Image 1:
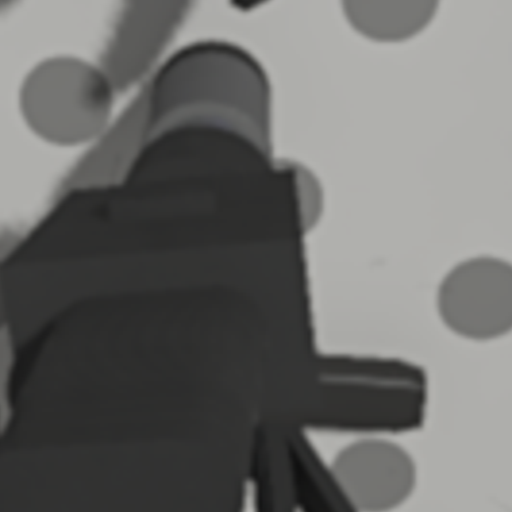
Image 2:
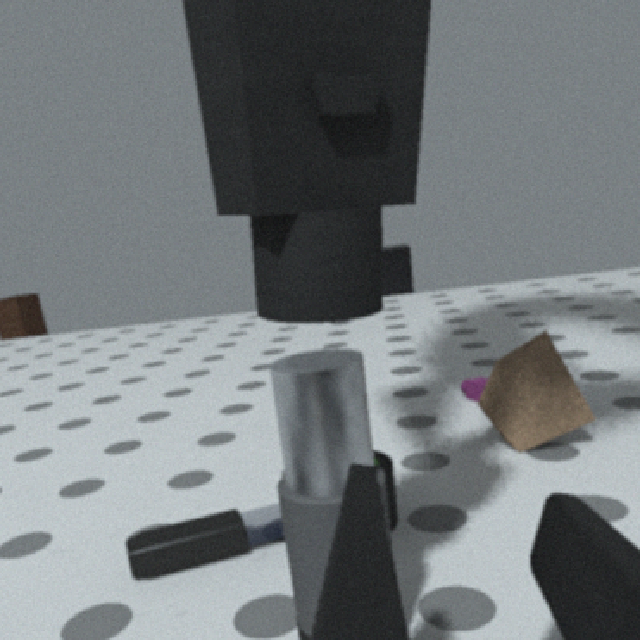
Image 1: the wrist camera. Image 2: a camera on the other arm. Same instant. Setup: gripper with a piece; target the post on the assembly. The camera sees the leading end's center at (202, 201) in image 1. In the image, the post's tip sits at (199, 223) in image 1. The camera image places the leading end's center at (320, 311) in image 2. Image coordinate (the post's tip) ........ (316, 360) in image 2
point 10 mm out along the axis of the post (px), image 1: (197, 245)
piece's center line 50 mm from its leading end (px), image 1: (165, 319)
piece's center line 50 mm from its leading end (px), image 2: (307, 27)
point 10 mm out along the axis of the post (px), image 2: (310, 314)
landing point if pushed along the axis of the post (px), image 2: (326, 367)
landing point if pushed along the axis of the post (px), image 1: (204, 176)
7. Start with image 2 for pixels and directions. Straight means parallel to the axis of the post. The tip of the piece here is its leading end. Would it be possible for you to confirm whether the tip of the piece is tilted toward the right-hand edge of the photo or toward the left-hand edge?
It is tilted toward the left-hand edge.
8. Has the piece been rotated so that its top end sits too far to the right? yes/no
yes
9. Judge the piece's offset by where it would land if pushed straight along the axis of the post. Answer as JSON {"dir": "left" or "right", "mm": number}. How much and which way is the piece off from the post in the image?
{"dir": "right", "mm": 2.1}
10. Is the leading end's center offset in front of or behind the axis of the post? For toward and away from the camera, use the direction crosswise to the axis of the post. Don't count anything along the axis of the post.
in front
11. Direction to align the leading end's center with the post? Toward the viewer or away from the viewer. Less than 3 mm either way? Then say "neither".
away
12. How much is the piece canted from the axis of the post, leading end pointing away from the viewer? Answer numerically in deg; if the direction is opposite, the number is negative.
2
